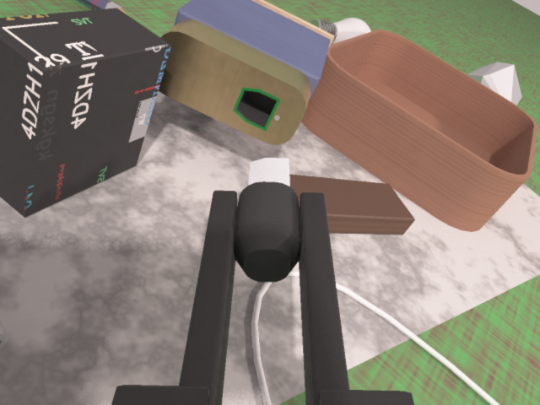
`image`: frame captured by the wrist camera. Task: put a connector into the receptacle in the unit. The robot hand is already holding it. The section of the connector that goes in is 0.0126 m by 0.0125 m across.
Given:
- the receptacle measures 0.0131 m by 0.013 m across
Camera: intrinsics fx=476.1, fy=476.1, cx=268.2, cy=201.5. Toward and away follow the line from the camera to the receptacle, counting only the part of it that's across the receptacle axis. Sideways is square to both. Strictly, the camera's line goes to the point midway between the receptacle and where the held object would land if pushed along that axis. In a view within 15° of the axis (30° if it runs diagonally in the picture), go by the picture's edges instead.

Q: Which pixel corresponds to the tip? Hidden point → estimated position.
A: (269, 173)
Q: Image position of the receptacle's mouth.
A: (255, 107)
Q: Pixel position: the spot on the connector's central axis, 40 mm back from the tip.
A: (267, 258)
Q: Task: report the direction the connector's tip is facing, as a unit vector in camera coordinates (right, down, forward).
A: [0.01, -0.61, 0.79]
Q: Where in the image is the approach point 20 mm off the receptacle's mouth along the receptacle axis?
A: (244, 129)
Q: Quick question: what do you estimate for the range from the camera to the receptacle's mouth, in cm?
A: 19.1 cm
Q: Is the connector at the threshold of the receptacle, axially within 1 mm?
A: No
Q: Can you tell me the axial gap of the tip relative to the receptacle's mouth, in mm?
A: 37.6 mm
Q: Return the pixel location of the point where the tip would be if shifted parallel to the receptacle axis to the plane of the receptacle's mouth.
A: (286, 125)
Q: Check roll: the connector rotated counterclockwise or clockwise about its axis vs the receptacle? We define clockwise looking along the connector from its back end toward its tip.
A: Counterclockwise
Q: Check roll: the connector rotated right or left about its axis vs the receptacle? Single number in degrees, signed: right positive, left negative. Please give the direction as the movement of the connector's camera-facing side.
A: -21.6
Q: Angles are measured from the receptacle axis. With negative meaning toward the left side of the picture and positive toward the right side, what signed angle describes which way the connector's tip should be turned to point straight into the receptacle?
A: +10.1°
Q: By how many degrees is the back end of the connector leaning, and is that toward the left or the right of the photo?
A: 10.1°, toward the right.
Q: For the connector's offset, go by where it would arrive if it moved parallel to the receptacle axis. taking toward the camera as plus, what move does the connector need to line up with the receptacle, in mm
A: +1.6 mm
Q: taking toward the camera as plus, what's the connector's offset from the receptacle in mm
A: -1.6 mm
